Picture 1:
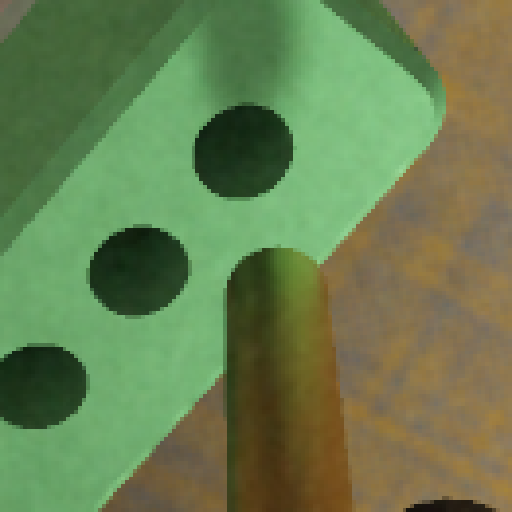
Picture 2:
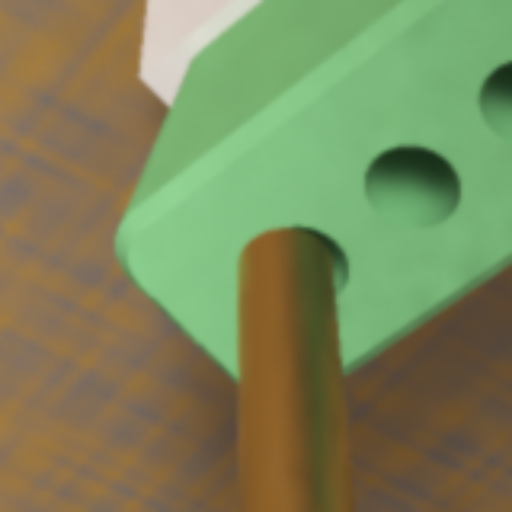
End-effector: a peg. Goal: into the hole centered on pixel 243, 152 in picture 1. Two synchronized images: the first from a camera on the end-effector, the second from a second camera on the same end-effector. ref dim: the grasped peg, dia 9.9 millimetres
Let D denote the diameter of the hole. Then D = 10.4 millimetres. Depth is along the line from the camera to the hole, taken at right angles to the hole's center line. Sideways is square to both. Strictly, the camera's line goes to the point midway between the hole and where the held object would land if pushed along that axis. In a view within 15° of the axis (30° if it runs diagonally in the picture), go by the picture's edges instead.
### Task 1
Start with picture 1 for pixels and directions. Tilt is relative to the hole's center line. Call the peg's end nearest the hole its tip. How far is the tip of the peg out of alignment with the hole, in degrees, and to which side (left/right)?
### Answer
10 degrees, right
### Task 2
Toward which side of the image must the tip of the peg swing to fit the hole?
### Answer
Left
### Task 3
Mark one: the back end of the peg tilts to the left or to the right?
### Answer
left
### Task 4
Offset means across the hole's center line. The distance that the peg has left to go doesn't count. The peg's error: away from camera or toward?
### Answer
Away from the camera.
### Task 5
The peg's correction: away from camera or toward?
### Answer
Toward the camera.
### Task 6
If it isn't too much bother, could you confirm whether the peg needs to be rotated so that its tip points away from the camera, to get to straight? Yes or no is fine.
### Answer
No
